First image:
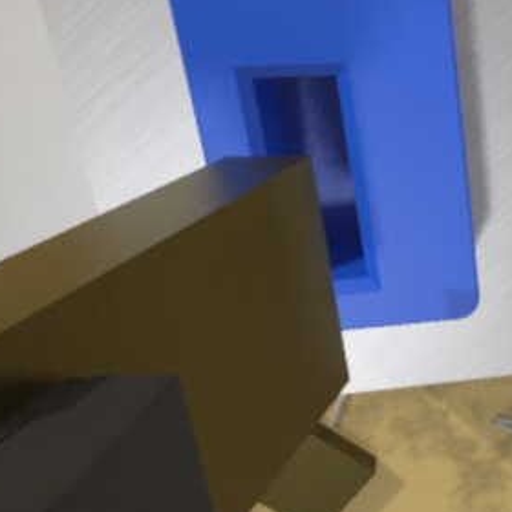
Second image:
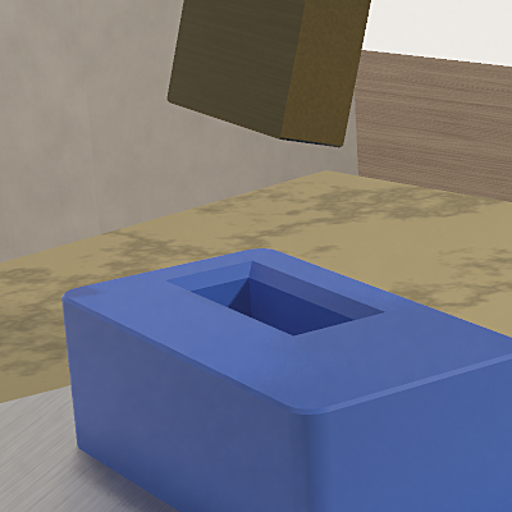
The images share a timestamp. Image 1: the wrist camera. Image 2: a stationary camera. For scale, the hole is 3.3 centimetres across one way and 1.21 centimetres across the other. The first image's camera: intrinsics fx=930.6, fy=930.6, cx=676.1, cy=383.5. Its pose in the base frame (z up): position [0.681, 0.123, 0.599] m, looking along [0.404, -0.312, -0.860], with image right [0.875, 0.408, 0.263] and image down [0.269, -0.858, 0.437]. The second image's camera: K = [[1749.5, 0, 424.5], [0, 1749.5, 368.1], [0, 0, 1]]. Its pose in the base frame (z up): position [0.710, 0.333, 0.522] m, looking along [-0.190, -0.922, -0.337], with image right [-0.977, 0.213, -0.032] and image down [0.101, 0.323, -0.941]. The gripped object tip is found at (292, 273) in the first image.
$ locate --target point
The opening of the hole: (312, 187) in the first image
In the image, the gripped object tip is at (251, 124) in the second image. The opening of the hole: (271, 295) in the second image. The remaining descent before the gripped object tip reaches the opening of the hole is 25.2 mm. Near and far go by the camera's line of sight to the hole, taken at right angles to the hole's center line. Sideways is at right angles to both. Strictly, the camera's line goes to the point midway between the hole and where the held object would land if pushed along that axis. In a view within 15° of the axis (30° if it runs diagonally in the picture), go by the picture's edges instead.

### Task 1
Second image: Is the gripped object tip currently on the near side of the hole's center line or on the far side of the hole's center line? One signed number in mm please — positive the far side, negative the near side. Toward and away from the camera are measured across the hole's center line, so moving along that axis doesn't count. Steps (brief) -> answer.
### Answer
The second image: leading end at (251, 124), hole at (271, 295)
The first image: leading end at (292, 273), hole at (312, 187)
Let g be the gap along the axis, d the offset away from the second image's camera, and s the offset to the right in the second image
s ≈ -1.3 mm
In the second image it looks 25.7 mm out along the axis: 0.96 g + 0.29 d = 25.7
In the first image it looks 12.1 mm out along the axis: 0.26 g + 0.96 d - 0.12 s = 12.1
Solving: g = 25.1 mm, d = 5.7 mm
=> 5.7
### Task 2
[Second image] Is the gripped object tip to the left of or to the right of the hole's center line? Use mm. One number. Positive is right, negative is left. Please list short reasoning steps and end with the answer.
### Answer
Leading end at (251, 124), hole at (271, 295)
Gap along the axis ≈ 25.2 mm
Pushed straight in, it lands at (262, 285)
Its miss has a component of 8.3 px left
Scale that way ≈ 6.56 px/mm
Offset = 8.3 / 6.56 = 1.3 mm
=> -1.3
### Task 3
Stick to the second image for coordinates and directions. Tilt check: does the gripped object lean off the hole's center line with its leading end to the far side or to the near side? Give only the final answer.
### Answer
near side
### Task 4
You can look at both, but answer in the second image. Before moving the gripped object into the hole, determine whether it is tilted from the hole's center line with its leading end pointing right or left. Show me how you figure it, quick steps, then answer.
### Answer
Leading end at (251, 124)
10 mm back along its center line: (263, 57)
If it were straight, that would be at (247, 57)
The difference has a component of 16.5 px right
At about 6.78 px/mm, that's 16.5 / 6.78 = 2.4 mm
Its tail end leans asin(2.4 / 10) = 14° that way, so its leading end points left
=> left
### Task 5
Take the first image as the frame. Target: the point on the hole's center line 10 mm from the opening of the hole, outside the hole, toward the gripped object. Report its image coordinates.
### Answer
(307, 204)
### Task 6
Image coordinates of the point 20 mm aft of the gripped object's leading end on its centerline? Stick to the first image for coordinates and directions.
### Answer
(227, 327)
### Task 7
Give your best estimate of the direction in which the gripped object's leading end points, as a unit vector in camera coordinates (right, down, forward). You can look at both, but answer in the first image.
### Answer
[0.00, -0.43, 0.90]
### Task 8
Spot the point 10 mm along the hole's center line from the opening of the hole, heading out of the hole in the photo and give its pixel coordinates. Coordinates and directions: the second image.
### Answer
(267, 231)
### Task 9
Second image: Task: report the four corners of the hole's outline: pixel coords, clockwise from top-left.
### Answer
(182, 280), (248, 265), (366, 311), (297, 329)
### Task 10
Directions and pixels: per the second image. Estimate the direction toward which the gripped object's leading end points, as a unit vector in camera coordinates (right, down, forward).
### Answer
[-0.20, 0.96, 0.20]
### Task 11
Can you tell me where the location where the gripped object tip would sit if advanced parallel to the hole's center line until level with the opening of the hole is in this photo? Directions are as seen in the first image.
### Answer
(306, 220)
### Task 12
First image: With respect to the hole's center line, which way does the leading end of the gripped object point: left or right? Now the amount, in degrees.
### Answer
15° right
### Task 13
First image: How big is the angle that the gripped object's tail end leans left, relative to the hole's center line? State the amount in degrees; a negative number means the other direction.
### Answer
15
